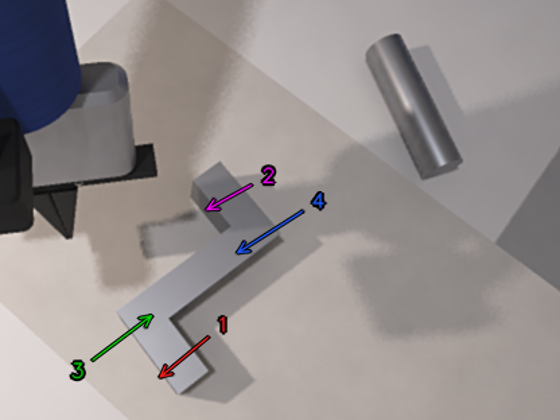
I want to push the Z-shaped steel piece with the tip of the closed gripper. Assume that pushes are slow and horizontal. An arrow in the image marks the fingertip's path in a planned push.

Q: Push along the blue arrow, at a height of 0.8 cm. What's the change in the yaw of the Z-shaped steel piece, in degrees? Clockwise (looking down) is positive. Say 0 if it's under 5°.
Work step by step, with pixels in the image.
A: The push goes from (302, 211) to (238, 252).
In the image, it goes mostly left.
The center of mass is at (198, 276).
The push's line passes through the center of mass.
Pushing left, through the center of mass, slides it with almost no turn.
Answer: 0
